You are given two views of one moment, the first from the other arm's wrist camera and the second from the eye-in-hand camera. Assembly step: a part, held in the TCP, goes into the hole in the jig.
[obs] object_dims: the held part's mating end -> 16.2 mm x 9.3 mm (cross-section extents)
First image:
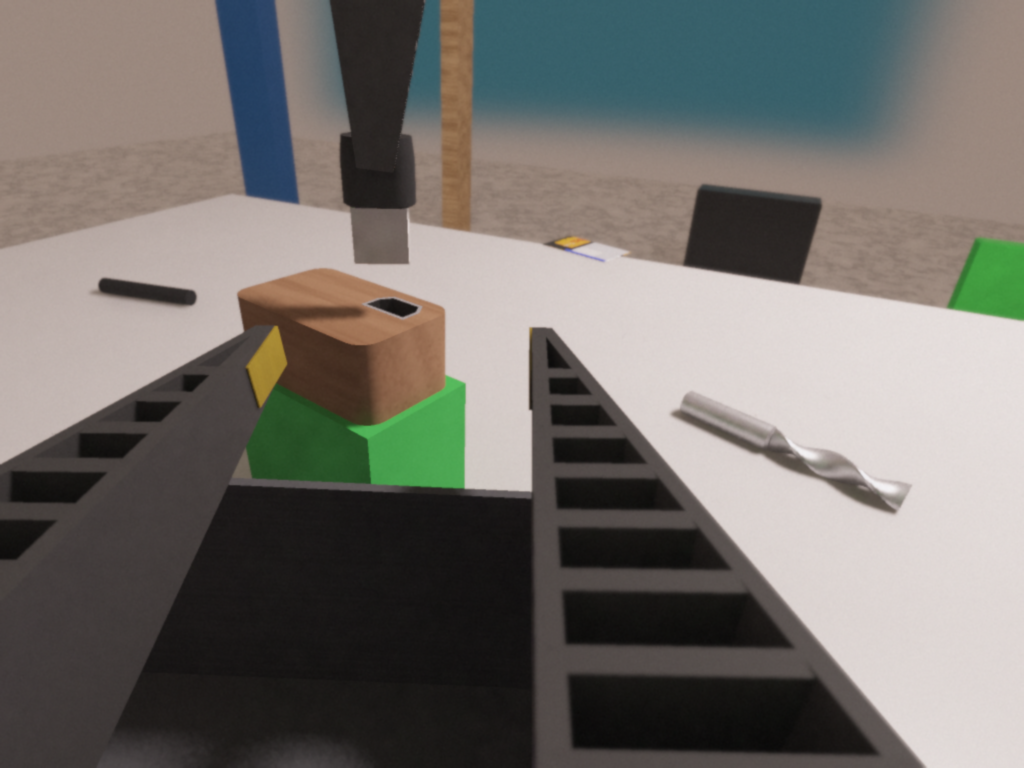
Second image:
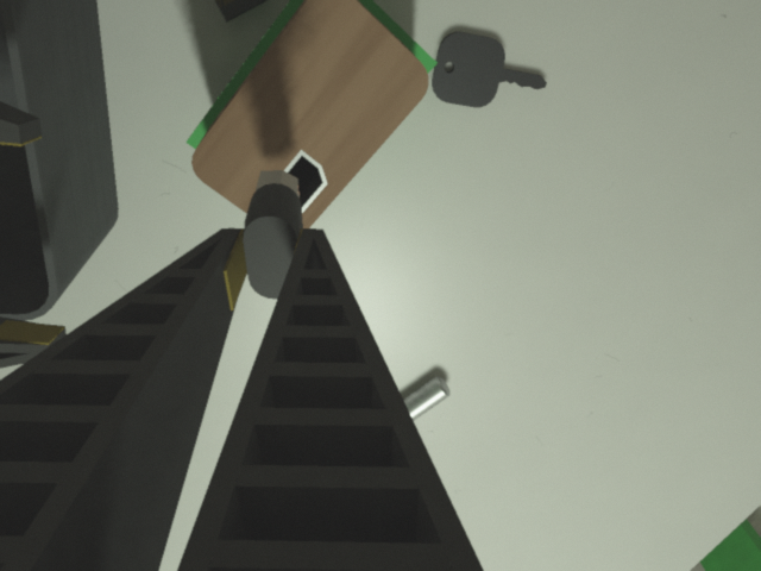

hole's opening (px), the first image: (395, 306)
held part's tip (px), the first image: (383, 259)
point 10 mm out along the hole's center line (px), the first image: (393, 277)
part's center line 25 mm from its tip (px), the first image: (378, 175)
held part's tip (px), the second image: (281, 199)
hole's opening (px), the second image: (297, 187)
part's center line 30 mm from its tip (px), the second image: (274, 247)
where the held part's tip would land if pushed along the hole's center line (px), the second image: (284, 179)
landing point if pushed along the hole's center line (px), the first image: (386, 310)
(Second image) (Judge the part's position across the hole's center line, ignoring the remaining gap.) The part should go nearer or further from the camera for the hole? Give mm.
Further, 1.9 mm.
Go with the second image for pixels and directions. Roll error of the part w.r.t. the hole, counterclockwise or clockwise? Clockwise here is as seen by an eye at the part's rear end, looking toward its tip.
counterclockwise
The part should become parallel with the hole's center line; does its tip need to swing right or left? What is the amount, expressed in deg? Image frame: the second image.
0 degrees
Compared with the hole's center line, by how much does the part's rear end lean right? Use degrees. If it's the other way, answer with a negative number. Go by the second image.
0
